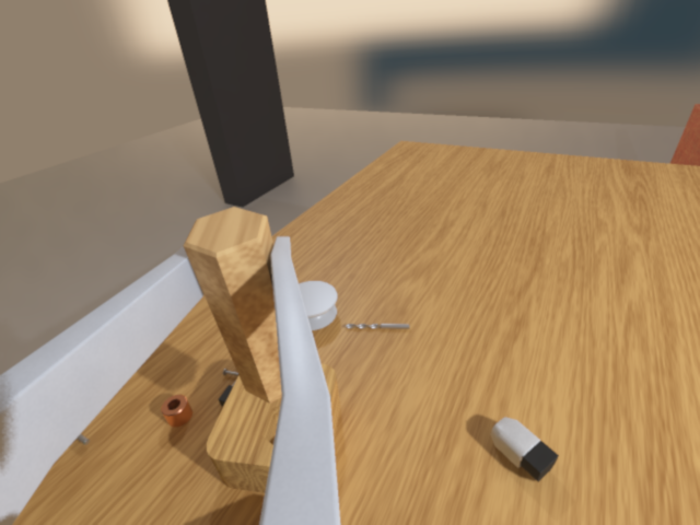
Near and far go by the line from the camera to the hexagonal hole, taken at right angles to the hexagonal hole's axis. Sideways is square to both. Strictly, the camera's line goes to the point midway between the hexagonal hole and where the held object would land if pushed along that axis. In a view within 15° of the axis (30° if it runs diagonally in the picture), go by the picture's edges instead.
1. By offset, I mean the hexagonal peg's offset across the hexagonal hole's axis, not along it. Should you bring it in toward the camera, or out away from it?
In toward the camera

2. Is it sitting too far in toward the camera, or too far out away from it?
Too far out away from it

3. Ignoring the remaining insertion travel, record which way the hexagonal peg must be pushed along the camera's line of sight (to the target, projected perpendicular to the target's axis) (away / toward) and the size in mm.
Toward, 1.4 mm

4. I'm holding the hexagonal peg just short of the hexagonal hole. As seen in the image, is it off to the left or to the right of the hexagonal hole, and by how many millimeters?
To the left, 1.3 mm

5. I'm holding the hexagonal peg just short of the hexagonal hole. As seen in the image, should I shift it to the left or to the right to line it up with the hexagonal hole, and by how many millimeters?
To the right, 1.3 mm

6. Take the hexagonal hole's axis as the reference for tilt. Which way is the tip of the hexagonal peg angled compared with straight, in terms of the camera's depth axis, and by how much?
Away from the camera, 6°

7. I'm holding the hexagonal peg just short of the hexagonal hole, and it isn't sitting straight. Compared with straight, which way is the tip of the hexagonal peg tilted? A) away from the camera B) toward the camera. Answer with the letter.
A

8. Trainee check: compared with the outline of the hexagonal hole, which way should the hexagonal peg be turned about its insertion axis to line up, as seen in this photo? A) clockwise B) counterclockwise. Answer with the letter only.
A
